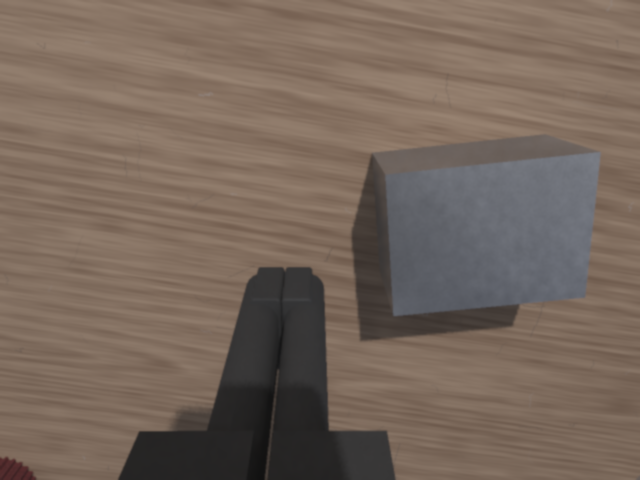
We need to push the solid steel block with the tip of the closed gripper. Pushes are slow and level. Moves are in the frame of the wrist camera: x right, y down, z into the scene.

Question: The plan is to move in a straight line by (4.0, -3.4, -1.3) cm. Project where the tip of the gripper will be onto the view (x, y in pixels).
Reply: (411, 196)

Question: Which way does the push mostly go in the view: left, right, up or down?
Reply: right

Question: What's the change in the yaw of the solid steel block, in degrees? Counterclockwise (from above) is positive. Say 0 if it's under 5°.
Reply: -16
